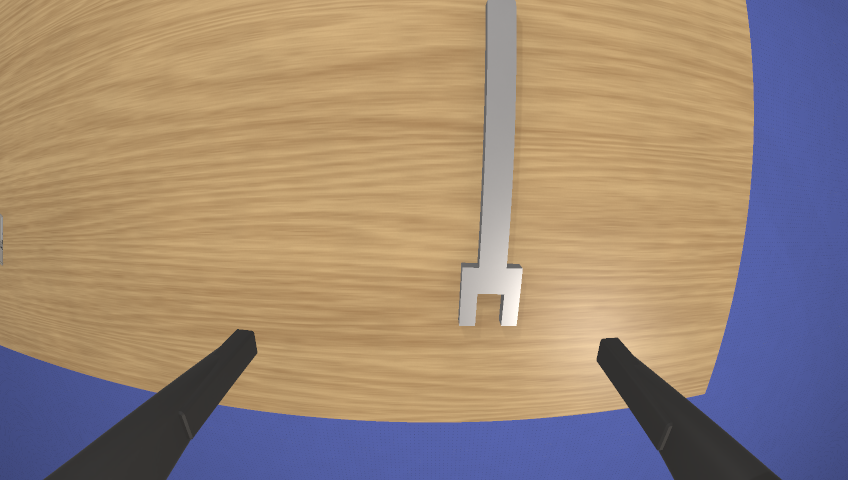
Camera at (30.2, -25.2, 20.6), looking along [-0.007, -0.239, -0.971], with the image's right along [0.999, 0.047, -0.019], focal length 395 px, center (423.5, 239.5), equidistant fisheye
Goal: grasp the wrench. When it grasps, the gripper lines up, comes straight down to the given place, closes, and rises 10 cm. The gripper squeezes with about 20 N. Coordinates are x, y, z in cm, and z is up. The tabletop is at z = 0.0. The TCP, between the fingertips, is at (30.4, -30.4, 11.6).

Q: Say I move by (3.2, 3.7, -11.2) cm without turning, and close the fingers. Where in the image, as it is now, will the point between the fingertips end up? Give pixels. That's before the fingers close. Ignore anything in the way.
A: (496, 177)

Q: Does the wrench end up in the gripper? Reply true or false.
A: true

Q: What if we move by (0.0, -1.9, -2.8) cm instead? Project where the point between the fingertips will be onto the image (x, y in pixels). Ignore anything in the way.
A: (425, 358)

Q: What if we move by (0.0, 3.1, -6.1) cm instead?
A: (432, 200)

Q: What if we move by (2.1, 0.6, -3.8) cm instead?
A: (488, 285)

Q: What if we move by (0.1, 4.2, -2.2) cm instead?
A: (439, 180)

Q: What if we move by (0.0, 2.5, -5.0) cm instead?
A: (432, 220)

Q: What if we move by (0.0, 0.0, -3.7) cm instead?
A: (428, 298)

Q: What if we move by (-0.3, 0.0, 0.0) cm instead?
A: (416, 352)
